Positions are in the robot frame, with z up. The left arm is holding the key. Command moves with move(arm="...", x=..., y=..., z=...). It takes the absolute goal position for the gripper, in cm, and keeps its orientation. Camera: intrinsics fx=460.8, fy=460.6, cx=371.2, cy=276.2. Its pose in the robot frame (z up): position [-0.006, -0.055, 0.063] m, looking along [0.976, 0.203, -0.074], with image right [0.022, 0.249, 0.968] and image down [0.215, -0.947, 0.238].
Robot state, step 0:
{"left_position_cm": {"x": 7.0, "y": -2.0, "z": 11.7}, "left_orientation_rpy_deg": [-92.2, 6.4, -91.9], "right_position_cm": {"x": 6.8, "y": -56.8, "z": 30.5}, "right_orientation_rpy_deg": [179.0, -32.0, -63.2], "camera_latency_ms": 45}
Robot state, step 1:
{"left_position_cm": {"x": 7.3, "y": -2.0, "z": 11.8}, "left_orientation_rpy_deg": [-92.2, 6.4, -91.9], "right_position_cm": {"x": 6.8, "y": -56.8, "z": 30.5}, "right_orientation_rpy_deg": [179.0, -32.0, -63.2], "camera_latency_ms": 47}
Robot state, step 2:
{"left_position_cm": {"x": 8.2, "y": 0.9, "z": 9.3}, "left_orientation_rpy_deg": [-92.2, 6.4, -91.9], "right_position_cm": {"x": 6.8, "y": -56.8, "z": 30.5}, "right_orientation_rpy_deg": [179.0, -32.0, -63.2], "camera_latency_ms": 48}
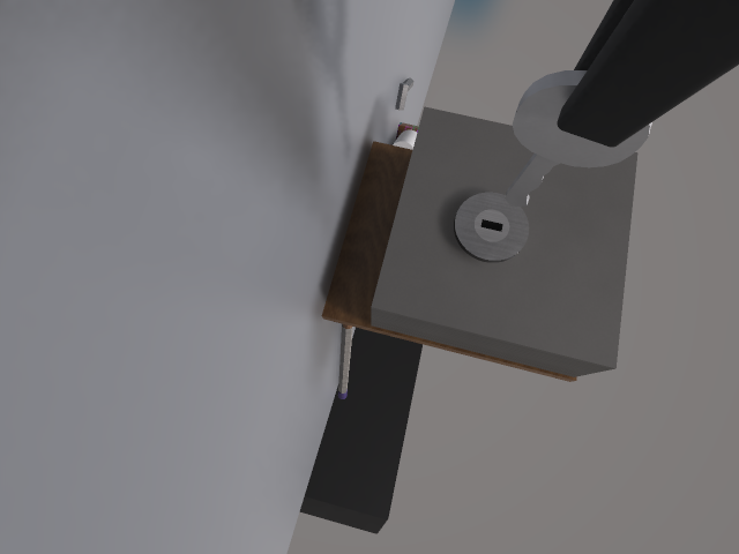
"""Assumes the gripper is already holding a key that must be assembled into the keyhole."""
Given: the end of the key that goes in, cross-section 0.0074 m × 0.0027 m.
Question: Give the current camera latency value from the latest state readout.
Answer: 48 ms

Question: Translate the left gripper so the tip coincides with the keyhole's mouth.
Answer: move(arm="left", x=11.2, y=1.1, z=9.3)
